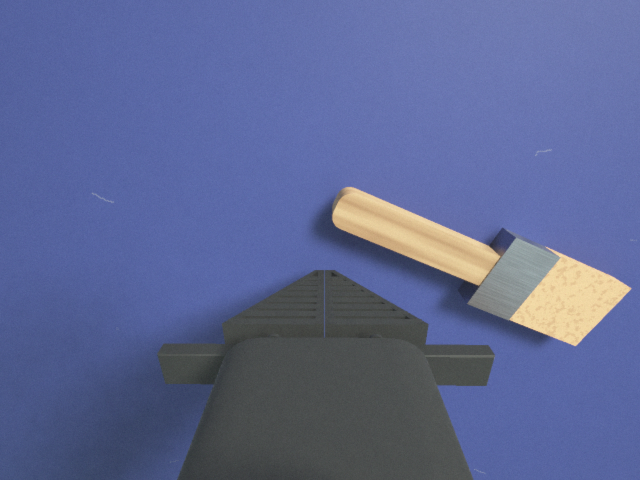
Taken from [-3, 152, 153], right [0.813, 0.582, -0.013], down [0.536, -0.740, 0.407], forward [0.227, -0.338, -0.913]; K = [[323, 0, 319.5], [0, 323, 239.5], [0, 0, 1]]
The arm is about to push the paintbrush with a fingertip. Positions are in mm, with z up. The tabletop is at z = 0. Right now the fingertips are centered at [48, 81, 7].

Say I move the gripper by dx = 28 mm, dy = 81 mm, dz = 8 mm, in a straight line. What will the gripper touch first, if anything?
The paintbrush
